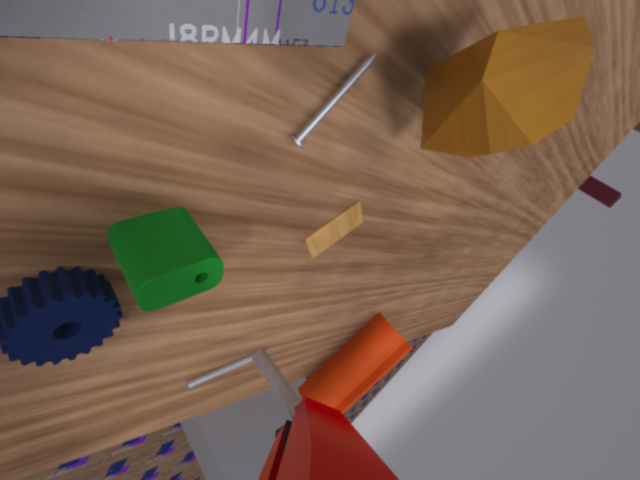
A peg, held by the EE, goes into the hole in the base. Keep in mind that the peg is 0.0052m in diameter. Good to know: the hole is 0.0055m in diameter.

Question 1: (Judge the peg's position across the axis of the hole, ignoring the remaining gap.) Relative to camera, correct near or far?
Near
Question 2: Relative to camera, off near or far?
Far
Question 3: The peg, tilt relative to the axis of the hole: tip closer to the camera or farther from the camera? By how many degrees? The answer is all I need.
2° farther
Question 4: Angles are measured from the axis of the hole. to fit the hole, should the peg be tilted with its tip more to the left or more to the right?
right
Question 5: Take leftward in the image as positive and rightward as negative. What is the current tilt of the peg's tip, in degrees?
2°
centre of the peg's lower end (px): [258, 354]
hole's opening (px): [201, 278]
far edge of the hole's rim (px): [203, 281]
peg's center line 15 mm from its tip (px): [284, 391]
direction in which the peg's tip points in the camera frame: [-0.61, -0.60, 0.53]
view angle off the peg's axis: 65°
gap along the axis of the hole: 37.9 mm
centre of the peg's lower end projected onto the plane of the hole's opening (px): [207, 276]
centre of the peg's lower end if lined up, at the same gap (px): [251, 357]
